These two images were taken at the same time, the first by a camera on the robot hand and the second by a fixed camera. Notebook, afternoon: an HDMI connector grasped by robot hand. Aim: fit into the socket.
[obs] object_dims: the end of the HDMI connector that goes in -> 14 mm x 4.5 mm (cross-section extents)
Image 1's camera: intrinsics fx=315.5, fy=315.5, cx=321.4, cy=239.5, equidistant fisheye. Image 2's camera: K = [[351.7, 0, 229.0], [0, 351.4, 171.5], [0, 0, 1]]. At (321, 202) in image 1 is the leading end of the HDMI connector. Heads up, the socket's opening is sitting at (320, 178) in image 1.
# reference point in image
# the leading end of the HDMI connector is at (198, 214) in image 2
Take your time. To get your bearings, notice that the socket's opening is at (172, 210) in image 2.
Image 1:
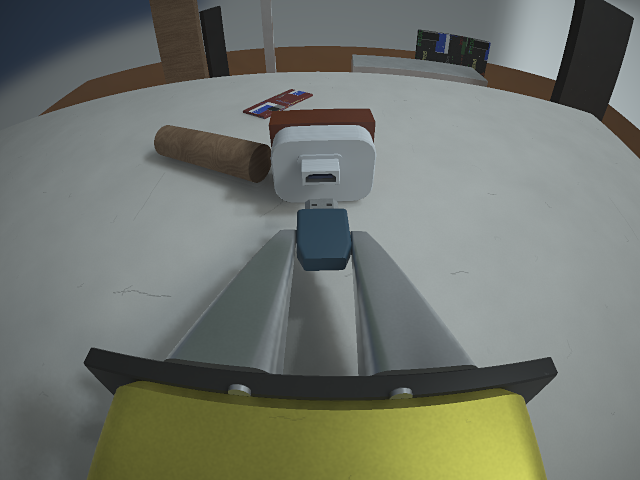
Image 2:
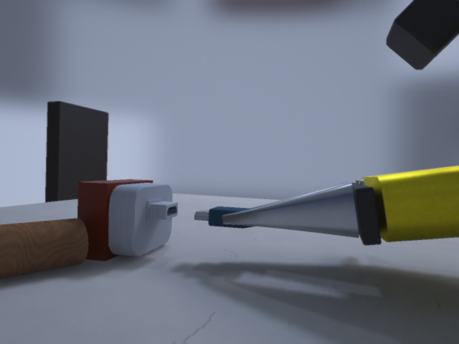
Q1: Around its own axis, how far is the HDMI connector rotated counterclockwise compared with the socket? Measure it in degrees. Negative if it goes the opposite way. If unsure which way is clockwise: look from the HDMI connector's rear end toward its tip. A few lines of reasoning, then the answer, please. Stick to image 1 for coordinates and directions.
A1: Across its tip, its midline runs from (304, 202) to (337, 202)
Matched to the socket, that would run from (304, 202) to (337, 201)
So it's rolled about 1° clockwise
Answer: -1

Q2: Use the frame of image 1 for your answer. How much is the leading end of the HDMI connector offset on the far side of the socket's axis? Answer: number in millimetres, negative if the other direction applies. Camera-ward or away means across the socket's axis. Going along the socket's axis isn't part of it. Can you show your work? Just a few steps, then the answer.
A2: Image 1: tip at (321, 202), socket at (320, 178)
Image 2: tip at (198, 214), socket at (172, 210)
Let g be the gap along the axis, d the offset away from image 1's camera, and s the offset to the right in image 1
s ≈ -0.3 mm
In image 1 it looks 10.4 mm out along the axis: 0.58 g + 0.81 d = 10.4
In image 2 it looks 14.9 mm out along the axis: 0.92 g + 0.06 d + 0.38 s = 14.9
Solving: g = 16.2 mm, d = 1.2 mm
Answer: 1.2

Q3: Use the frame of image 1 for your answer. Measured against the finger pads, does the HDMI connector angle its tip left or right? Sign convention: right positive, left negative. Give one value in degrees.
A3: -3

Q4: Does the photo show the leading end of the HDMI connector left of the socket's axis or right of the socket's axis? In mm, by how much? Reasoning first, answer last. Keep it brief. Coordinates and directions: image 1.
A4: Tip at (321, 202), socket at (320, 178)
Gap along the axis ≈ 16.2 mm
Pushed straight in, it lands at (320, 180)
Its miss has a component of 0.7 px left
Scale that way ≈ 2.15 px/mm
Offset = 0.7 / 2.15 = 0.3 mm
Answer: Left, 0.3 mm
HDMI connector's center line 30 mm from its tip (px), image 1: (324, 256)
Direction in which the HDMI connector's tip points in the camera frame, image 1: [-0.04, -0.73, 0.68]
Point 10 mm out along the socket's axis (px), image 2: (188, 211)
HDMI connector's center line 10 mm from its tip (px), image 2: (215, 215)
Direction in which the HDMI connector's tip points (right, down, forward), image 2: [-0.97, -0.04, 0.24]
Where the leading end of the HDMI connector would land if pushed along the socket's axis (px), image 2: (171, 212)
